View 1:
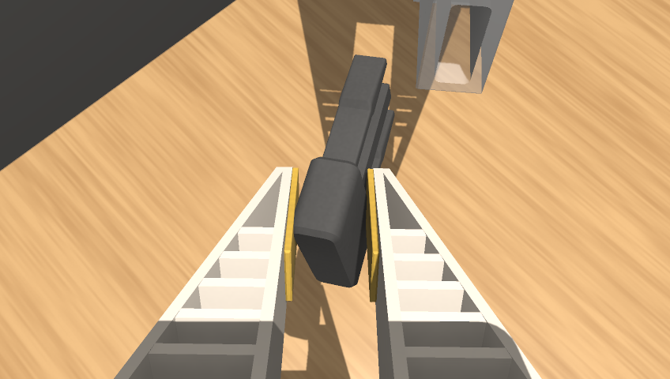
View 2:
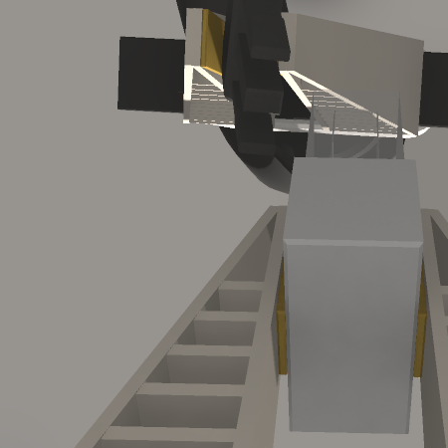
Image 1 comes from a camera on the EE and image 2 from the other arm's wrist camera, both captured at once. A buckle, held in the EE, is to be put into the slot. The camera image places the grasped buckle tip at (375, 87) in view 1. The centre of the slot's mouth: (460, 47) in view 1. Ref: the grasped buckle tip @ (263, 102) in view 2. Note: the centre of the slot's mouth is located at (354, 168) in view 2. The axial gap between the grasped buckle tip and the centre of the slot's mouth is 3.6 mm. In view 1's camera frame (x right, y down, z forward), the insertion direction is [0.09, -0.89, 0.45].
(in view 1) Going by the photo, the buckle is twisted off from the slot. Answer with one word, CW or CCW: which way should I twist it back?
CW

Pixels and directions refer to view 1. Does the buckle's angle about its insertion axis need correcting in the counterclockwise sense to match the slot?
No.

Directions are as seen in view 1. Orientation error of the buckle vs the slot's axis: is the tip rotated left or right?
right

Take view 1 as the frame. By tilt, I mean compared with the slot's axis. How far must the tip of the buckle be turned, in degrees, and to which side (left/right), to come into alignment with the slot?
10 degrees, left

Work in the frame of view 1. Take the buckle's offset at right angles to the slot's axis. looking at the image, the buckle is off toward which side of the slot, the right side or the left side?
the left side

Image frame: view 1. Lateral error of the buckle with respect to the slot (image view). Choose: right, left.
Left

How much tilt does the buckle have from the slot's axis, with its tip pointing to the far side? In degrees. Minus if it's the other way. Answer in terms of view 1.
-1

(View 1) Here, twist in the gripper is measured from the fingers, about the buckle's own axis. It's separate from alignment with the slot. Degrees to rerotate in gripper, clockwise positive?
+10°

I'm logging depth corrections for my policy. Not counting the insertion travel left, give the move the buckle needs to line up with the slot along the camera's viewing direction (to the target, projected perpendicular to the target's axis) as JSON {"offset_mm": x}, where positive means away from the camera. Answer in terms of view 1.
{"offset_mm": -9.9}
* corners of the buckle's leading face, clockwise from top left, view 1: (354, 54), (386, 58), (394, 116), (366, 112)
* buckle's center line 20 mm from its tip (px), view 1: (353, 163)
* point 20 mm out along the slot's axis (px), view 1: (460, 128)
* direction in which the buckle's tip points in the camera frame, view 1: [0.26, -0.87, 0.41]
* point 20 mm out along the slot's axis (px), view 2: (355, 120)
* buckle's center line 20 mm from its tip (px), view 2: (255, 57)
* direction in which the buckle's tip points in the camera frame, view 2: [0.16, 0.59, -0.79]
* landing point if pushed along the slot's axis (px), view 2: (261, 111)
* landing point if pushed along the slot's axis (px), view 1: (376, 74)

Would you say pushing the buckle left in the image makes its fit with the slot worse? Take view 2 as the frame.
Yes

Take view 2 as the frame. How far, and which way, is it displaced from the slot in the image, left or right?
18.2 mm left
